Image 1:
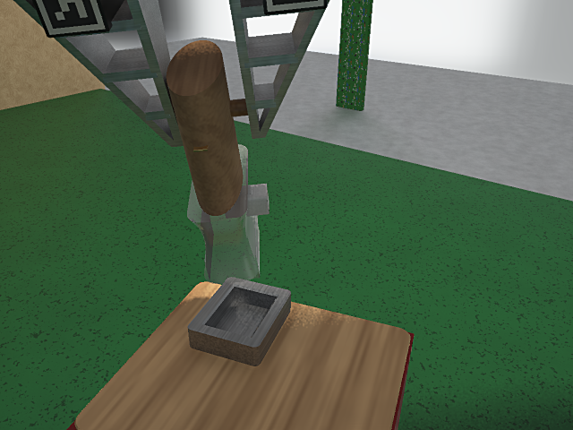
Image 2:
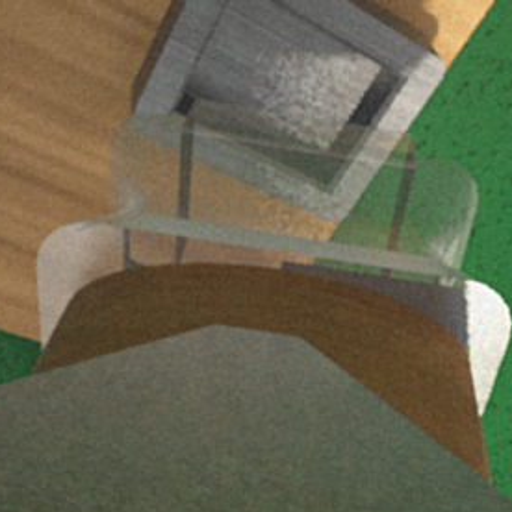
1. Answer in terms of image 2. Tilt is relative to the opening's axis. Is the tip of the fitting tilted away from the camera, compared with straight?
Yes
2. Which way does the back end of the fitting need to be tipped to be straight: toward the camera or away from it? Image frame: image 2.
The back end needs to be tipped away from the camera.
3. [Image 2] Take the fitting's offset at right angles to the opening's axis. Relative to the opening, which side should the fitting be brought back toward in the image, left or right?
Right
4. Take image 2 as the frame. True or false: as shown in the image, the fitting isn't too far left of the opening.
False
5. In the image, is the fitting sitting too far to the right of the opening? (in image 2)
No
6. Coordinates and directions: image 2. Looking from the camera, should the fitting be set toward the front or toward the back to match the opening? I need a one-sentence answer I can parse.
It should be set toward the back.
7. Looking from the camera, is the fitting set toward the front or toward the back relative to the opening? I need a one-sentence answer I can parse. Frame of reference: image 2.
It is set toward the front.
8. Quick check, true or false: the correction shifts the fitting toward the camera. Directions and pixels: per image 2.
False
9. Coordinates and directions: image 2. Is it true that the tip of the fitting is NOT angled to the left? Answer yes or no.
yes
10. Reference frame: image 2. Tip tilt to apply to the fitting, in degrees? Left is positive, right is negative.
+9°
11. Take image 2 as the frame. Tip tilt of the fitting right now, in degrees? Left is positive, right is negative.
-9°
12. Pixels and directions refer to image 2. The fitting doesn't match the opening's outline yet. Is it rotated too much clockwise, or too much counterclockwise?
It's rotated too much counterclockwise.
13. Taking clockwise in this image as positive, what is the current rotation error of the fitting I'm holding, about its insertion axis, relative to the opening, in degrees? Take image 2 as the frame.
-23°
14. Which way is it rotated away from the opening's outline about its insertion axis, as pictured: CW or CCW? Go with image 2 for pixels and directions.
CCW
